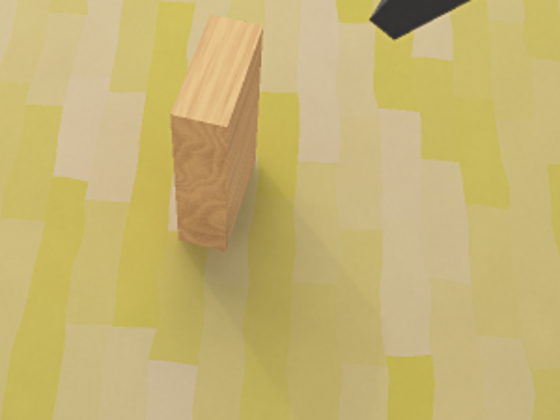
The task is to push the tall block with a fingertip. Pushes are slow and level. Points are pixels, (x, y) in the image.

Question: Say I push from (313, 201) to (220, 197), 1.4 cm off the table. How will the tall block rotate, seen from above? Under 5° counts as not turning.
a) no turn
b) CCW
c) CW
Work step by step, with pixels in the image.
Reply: In the image, it goes mostly left.
The center of mass is at (218, 139). Projected to the push's height, it's at (218, 173).
The push's line passes below the center of mass.
Pushing left, below the center of mass, turns it clockwise.
Answer: c
